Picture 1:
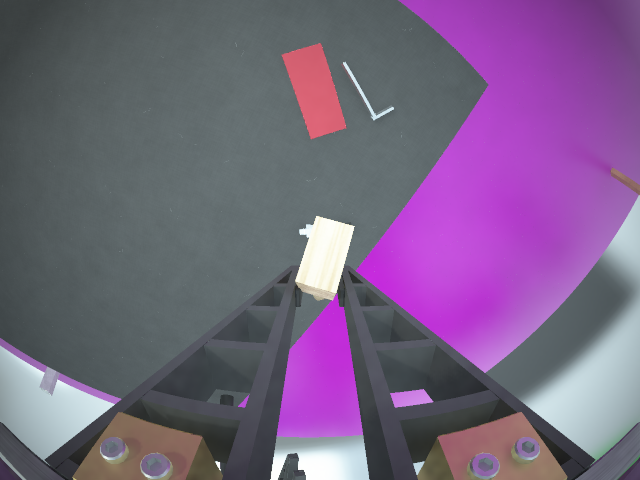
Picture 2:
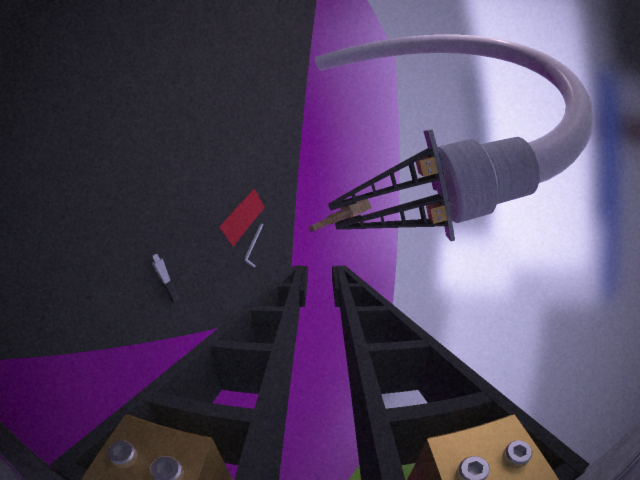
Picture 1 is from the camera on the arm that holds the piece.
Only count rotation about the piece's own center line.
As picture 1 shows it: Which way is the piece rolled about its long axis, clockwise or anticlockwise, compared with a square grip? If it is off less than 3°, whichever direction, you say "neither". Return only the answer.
Clockwise
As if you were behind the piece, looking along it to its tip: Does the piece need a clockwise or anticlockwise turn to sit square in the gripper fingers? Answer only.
Anticlockwise
